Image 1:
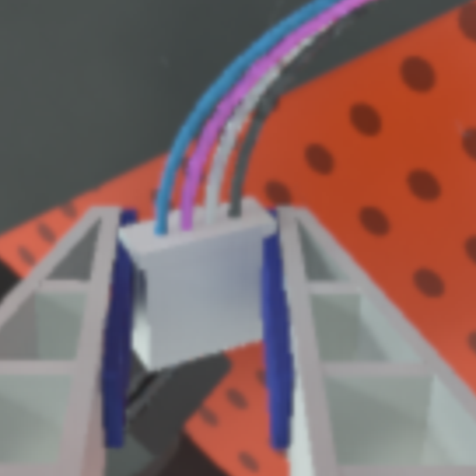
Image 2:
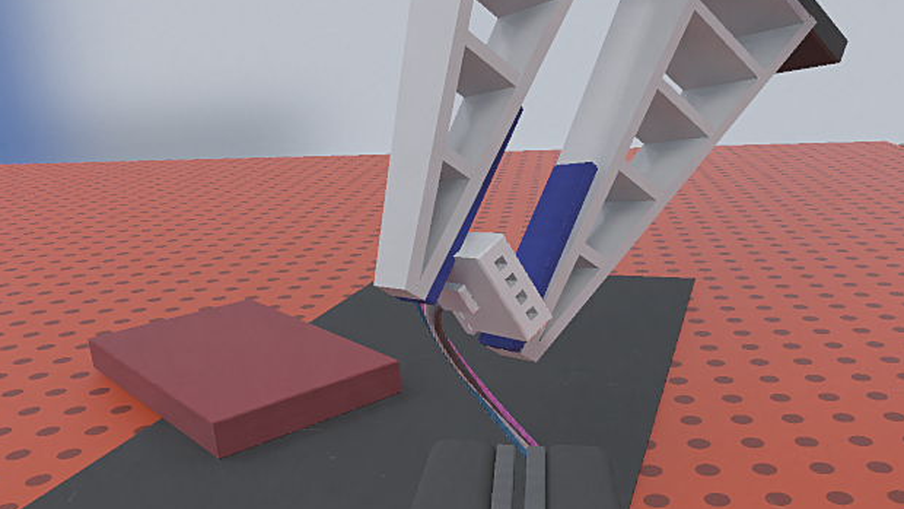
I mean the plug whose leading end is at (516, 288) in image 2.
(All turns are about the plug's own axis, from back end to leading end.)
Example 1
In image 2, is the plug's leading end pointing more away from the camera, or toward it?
toward
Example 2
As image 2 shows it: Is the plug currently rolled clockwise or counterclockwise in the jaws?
clockwise
